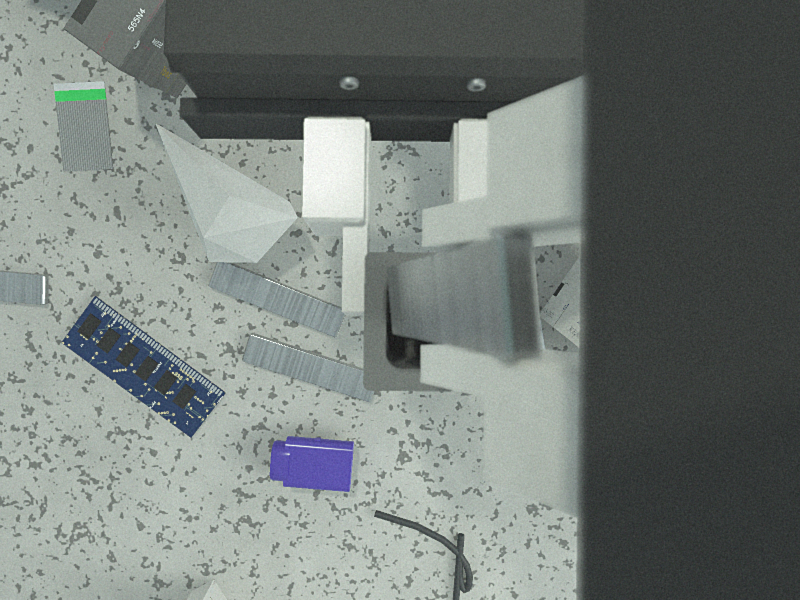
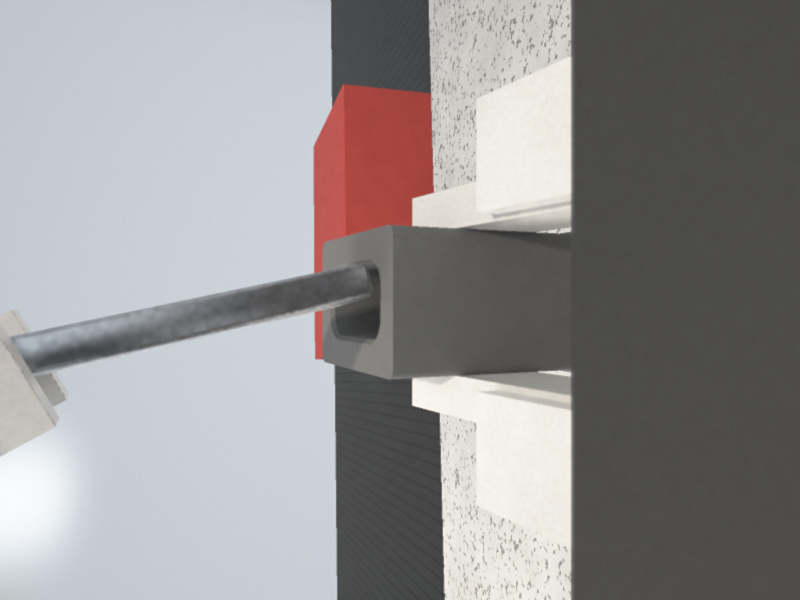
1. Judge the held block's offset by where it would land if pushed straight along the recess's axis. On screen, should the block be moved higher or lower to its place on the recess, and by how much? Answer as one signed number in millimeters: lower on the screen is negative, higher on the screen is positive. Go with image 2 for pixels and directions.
-3.0 mm
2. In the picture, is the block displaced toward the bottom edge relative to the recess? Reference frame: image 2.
No
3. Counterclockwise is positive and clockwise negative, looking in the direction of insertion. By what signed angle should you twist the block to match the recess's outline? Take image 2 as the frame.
-5.7°
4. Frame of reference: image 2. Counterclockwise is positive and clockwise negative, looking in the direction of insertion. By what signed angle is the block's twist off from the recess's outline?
+5.7°
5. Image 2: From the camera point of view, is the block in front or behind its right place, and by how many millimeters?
In front, 5.7 mm
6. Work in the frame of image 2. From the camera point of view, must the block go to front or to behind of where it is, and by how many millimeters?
To behind, 5.7 mm
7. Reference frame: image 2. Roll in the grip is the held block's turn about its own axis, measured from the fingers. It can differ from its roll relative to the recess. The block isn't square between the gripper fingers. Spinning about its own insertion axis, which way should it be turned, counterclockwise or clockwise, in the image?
clockwise
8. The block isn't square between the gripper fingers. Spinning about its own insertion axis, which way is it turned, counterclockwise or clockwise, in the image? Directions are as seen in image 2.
counterclockwise
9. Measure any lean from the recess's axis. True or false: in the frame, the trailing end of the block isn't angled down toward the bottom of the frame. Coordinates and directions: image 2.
False
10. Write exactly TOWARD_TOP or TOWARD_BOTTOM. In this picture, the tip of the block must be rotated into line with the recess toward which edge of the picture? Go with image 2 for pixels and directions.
TOWARD_BOTTOM
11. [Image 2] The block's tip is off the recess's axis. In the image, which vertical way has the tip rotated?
Up
